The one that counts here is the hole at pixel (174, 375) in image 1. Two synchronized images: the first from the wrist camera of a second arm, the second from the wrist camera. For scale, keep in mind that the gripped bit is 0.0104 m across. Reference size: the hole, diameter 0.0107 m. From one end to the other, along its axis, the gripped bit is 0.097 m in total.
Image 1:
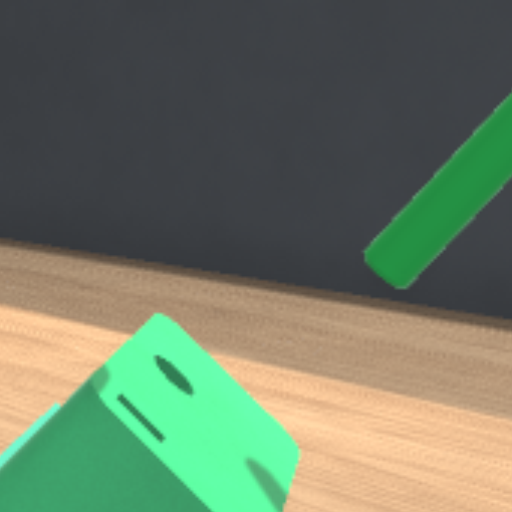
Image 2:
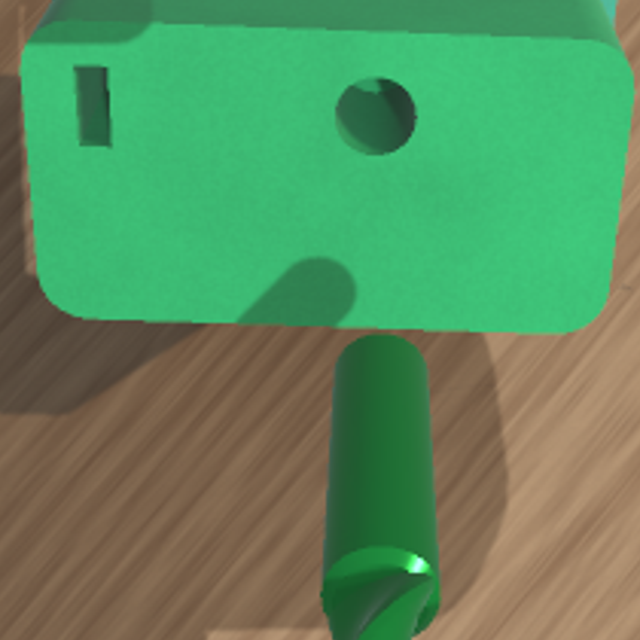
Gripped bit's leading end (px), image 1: x=381, y=273
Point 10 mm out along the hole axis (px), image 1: x=209, y=340
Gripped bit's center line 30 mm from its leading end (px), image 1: x=493, y=154
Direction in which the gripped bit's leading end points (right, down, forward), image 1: [-0.61, 0.75, 0.28]
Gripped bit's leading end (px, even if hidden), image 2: x=380, y=371
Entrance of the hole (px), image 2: x=375, y=117
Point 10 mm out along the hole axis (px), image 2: x=375, y=145
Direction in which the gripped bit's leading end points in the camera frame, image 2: [0.00, -0.48, 0.88]
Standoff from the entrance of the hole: 42 mm
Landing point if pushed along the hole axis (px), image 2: x=379, y=214
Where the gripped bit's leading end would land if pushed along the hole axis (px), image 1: x=225, y=423
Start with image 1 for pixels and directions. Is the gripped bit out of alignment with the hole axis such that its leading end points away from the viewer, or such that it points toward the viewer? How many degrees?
Away, 0.5°
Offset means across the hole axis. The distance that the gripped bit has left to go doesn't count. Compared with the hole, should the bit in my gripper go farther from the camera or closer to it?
It should go closer to the camera.
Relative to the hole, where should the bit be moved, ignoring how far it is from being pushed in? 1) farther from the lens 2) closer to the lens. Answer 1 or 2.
2
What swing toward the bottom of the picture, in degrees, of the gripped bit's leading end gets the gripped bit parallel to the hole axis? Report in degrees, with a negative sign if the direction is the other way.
-2.8
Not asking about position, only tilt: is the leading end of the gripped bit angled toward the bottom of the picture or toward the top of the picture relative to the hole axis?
Down
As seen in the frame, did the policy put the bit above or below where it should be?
Below
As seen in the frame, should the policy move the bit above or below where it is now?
Above
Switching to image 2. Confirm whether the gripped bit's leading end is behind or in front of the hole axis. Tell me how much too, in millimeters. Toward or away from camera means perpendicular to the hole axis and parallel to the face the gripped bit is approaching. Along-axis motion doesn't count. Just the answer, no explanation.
Behind, 14 mm
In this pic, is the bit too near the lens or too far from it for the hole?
Too far
